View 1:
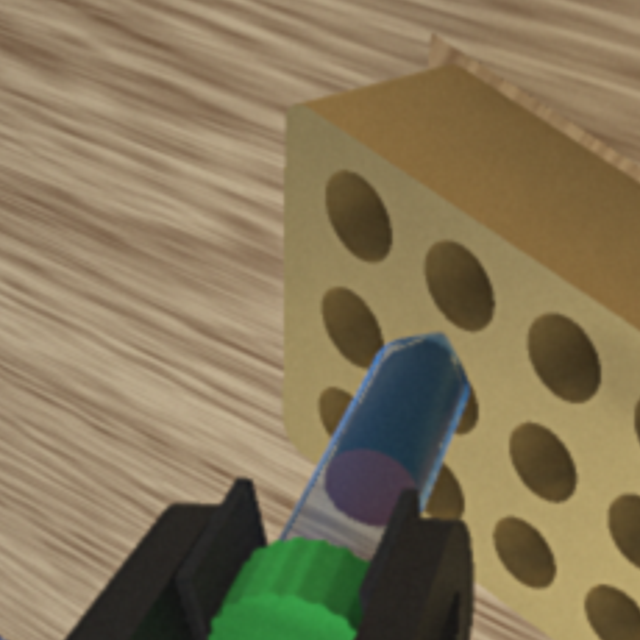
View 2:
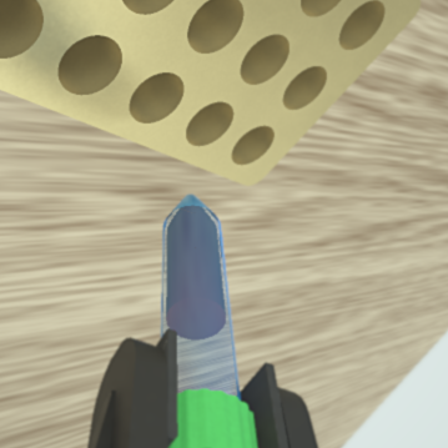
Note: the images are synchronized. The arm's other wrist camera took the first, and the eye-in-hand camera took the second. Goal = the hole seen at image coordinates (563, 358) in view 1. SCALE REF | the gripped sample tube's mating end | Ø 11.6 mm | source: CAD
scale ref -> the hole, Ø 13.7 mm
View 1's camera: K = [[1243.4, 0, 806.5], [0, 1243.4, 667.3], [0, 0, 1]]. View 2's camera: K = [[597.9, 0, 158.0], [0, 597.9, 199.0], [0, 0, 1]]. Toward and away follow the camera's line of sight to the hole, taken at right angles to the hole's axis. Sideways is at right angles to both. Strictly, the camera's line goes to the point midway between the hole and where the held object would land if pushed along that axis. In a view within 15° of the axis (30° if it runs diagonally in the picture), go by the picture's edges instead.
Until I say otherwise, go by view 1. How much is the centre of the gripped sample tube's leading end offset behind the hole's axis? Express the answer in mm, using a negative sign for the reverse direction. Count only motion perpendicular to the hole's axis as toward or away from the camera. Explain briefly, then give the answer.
View 1: tip at (439, 342), hole at (563, 358)
View 2: tip at (190, 199), hole at (157, 98)
Let g be the gap along the axis, d the offset away from view 1's camera, and s the offset downward in view 1
s ≈ -9.2 mm
In view 1 it looks 13.0 mm out along the axis: 0.73 g + 0.68 d + 0.02 s = 13.0
In view 2 it looks -7.4 mm across the axis (right is positive): 0.93 d + 0.36 s = -7.4
Solving: g = 22.2 mm, d = -4.4 mm
=> -4.4

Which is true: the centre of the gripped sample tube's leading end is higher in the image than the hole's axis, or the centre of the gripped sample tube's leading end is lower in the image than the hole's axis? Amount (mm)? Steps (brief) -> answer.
Tip at (439, 342), hole at (563, 358)
Gap along the axis ≈ 22.1 mm
Pushed straight in, it lands at (551, 289)
Its miss has a component of 67.7 px toward the top of the picture
Scale that way ≈ 7.36 px/mm
Offset = 67.7 / 7.36 = 9.2 mm
=> higher, 9.2 mm

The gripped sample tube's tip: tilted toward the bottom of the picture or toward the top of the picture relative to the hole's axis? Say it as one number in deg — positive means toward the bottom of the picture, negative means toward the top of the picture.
-18

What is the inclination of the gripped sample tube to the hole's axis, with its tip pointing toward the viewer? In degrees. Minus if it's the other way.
-26
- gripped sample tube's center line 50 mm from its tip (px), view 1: (330, 574)
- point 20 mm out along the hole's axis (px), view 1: (467, 410)
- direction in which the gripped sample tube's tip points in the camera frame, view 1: [-0.01, -0.65, 0.76]
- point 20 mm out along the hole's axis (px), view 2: (201, 156)
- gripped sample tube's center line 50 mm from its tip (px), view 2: (199, 397)
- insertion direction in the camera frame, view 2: [-0.45, -0.68, 0.57]
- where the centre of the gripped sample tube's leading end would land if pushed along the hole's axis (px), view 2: (144, 135)

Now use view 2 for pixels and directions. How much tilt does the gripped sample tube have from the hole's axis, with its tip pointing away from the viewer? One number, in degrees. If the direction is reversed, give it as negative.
+27

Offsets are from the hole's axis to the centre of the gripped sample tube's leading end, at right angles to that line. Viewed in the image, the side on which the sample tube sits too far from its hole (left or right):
Left

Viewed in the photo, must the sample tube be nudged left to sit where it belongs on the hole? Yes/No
No
